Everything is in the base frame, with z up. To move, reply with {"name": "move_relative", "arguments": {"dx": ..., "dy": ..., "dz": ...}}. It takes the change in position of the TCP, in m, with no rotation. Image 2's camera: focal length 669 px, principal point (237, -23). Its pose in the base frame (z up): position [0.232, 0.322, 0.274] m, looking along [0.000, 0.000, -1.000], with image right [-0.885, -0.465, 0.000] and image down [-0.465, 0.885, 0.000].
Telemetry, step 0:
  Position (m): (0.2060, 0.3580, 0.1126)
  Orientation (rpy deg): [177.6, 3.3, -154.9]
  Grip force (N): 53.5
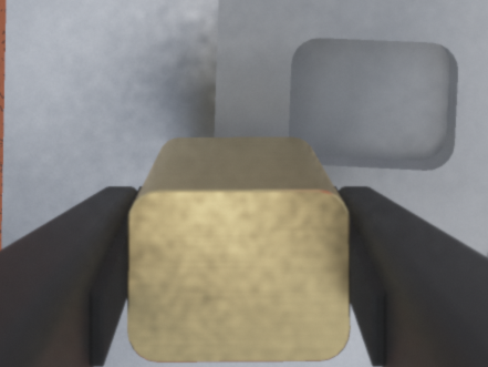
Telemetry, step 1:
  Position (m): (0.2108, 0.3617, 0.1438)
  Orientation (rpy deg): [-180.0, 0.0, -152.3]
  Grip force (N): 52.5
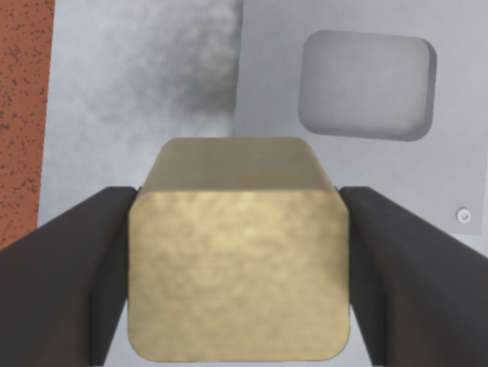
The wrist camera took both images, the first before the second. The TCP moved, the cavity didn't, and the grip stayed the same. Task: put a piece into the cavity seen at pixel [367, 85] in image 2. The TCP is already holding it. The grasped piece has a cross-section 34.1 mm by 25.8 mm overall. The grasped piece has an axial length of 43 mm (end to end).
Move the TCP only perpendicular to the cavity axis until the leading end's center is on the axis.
{"name": "move_relative", "arguments": {"dx": -0.0237, "dy": -0.0325, "dz": 0.0000}}
